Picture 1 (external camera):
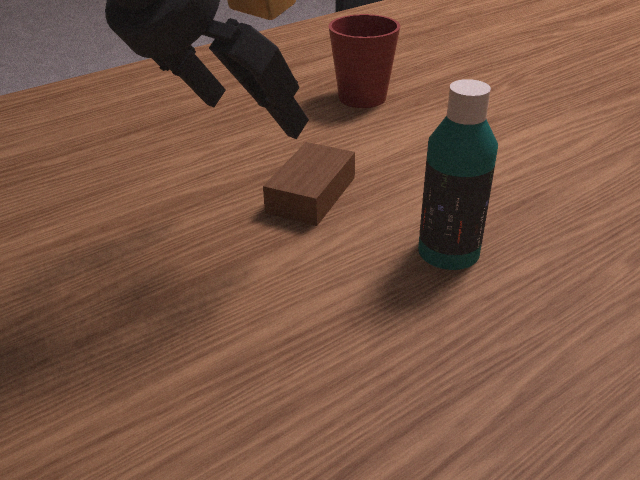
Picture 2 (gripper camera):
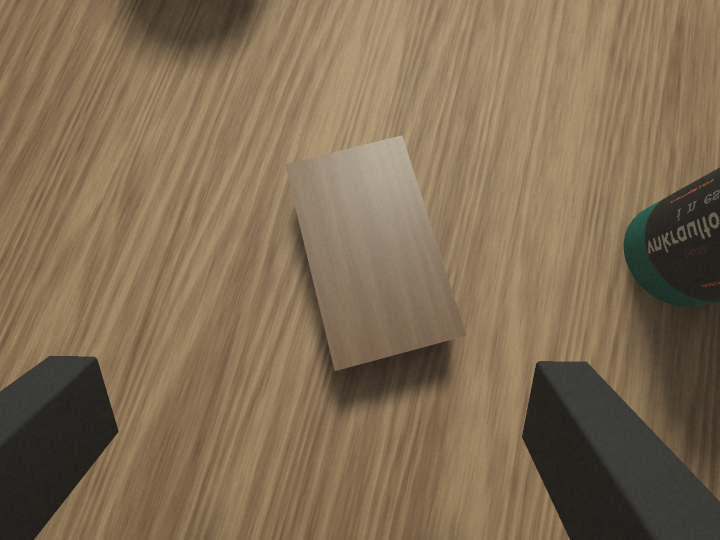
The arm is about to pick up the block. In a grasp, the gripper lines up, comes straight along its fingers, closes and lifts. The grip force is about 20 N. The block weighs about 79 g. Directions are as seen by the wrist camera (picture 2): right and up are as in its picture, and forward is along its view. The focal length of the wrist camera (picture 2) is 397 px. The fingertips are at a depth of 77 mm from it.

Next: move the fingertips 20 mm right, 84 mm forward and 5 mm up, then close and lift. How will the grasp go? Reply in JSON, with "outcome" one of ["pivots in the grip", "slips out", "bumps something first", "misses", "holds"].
{"outcome": "holds"}

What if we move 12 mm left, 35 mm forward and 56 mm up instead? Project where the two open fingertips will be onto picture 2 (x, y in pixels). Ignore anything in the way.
(143, 160) and (430, 160)

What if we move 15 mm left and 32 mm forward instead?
(126, 360) and (423, 363)

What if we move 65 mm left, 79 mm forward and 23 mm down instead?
(69, 392) and (276, 395)
